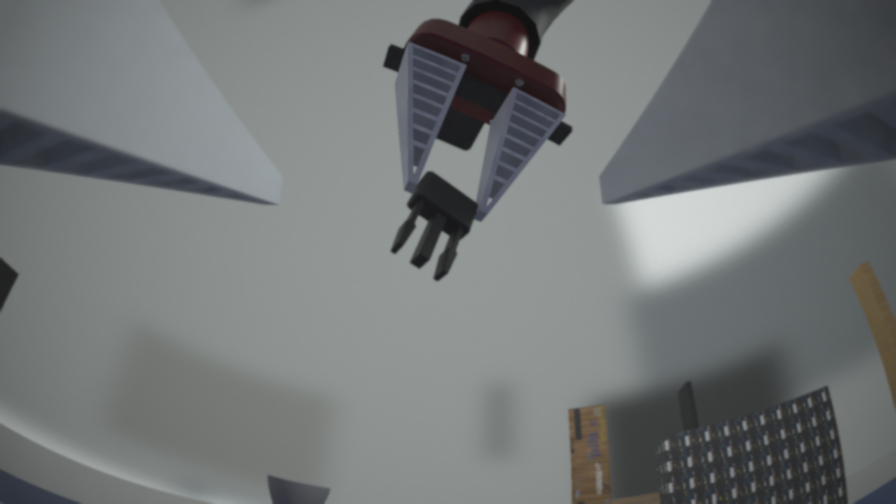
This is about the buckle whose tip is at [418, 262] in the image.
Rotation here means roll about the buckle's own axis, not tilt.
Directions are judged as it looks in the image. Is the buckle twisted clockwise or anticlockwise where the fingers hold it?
Clockwise
